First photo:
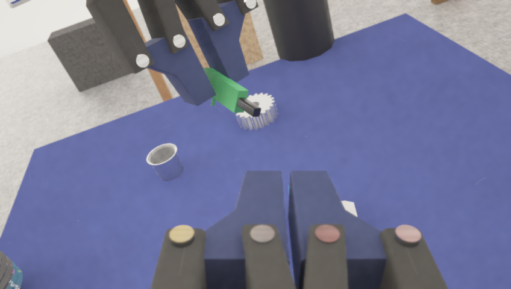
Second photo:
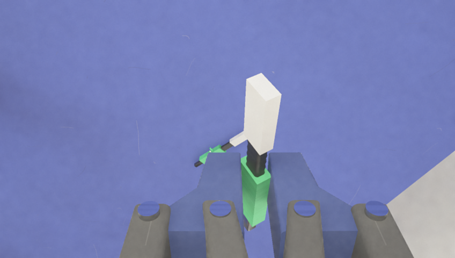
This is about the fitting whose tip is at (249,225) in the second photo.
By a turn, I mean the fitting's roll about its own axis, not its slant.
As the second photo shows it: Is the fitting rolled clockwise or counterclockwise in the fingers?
Counterclockwise
